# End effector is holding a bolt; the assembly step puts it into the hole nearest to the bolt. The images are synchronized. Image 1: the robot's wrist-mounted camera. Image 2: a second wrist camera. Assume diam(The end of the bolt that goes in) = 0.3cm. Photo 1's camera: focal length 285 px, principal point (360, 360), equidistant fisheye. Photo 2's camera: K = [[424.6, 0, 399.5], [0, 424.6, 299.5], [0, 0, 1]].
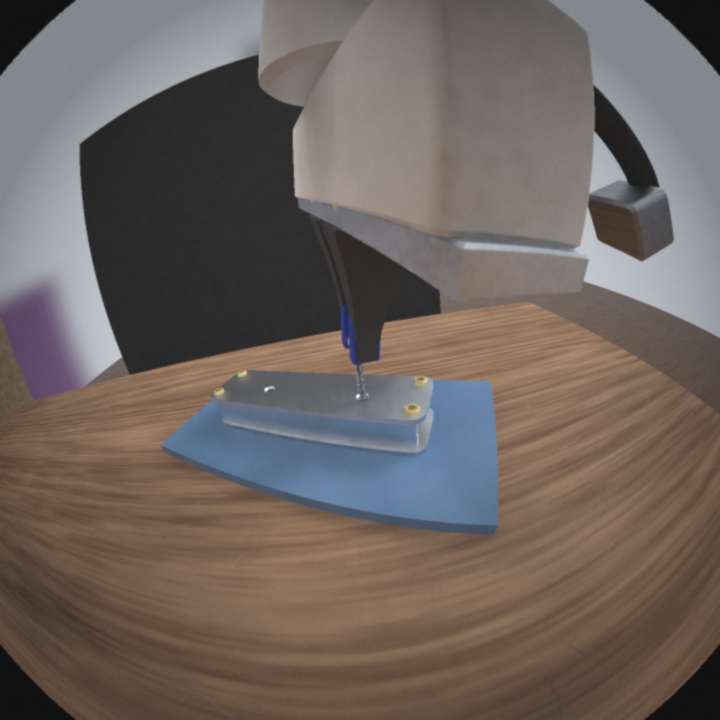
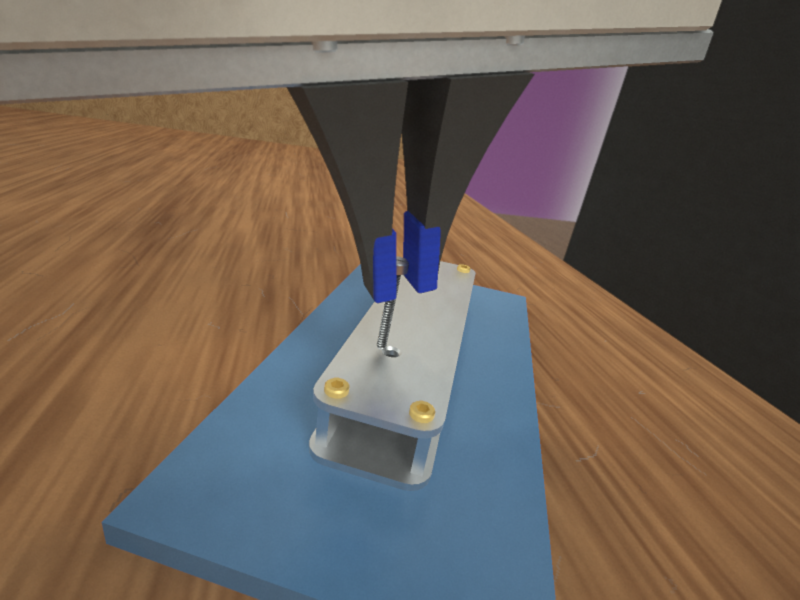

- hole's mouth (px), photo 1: (362, 396)
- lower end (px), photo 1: (362, 397)
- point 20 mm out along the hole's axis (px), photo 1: (355, 353)
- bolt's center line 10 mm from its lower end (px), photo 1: (359, 375)
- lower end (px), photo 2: (381, 346)
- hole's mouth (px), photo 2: (391, 351)
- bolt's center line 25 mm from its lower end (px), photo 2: (397, 265)
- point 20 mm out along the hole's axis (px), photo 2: (402, 287)
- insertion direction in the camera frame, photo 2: [-0.15, 0.89, 0.42]
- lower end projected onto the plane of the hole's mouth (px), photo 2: (380, 351)
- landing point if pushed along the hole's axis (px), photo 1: (363, 400)
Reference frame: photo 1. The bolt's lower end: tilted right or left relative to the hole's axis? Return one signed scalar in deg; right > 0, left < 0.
-2
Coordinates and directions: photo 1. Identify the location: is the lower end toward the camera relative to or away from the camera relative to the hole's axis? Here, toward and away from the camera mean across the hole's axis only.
toward
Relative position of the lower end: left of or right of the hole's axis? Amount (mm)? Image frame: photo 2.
left, 3.1 mm
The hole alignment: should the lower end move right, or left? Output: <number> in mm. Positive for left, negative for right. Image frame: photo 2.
-3.1
